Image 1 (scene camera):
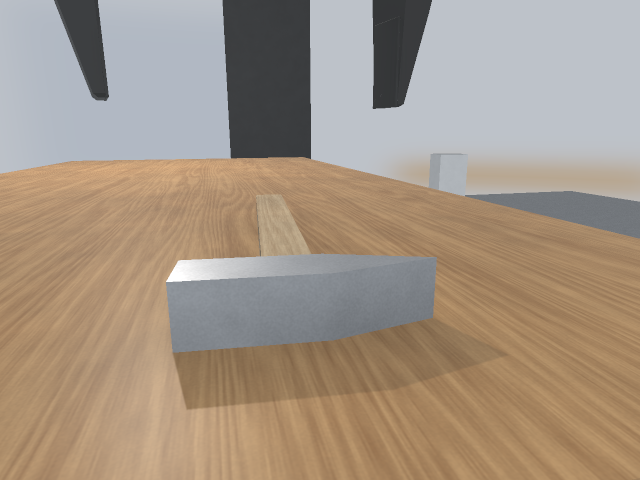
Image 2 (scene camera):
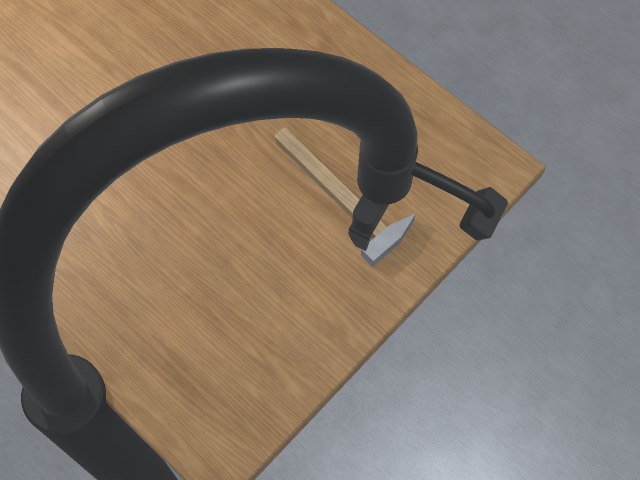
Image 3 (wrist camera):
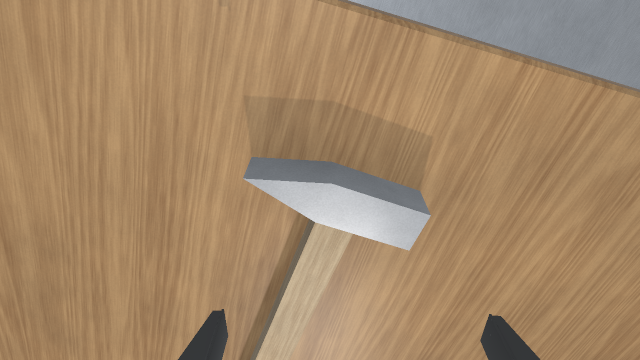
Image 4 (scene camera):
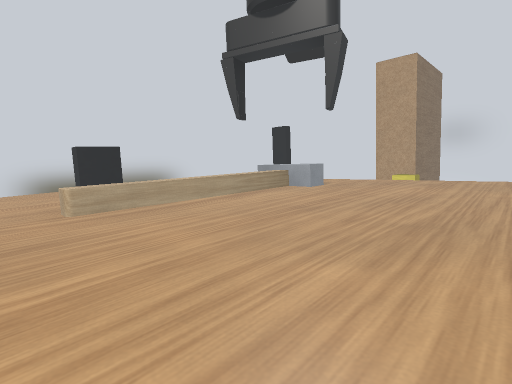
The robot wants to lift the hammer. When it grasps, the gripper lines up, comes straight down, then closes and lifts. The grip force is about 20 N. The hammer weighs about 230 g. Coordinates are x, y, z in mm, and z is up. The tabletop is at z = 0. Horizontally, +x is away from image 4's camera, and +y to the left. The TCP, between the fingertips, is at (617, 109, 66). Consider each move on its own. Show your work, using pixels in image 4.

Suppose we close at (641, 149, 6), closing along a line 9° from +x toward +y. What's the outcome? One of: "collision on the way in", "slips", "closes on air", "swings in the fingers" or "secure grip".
Open fingertips: (239, 177) and (249, 182)
Their height above the table: 6 mm
Way in: a finger hits the hammer at (241, 173).
Answer: collision on the way in

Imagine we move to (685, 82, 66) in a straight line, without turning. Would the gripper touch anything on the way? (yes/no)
Path of the gripper's tip: (282, 115) to (300, 122)
Height above the table: 66 mm to 66 mm
Nothing is in the way.
Answer: no

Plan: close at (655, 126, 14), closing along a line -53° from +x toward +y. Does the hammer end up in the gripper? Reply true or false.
Open fingertips: (231, 172) and (293, 168)
Their height above the table: 14 mm
Way in: clear.
The fingers overlap it by 6 mm from their tips.
Width at the pads: 9 mm
Once gripped, the pads press on it about 15° from head-on.
Weight: about 230 g
Center of mass: (281, 175), 38 mm horizontally from the middle of where it's gripped
The pads can hold that.
Answer: true

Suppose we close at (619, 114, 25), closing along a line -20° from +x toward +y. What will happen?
Open fingertips: (264, 160) and (288, 158)
Their height above the table: 25 mm
Way in: clear.
Between the pads: nothing. They close 5 mm short of it.
Answer: The fingers miss it, and close on air.

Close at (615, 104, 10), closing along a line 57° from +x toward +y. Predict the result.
Open fingertips: (251, 175) and (333, 175)
Their height above the table: 10 mm
Way in: clear.
The fingers overlap it by 10 mm from their tips.
Width at the pads: 47 mm
Once gripped, the pads press on it about 15° from head-on.
Weight: about 230 g
Center of mass: (281, 175), 11 mm horizontally from the middle of where it's gripped
The pads can hold that.
Answer: It's held firmly, and lifts cleanly.
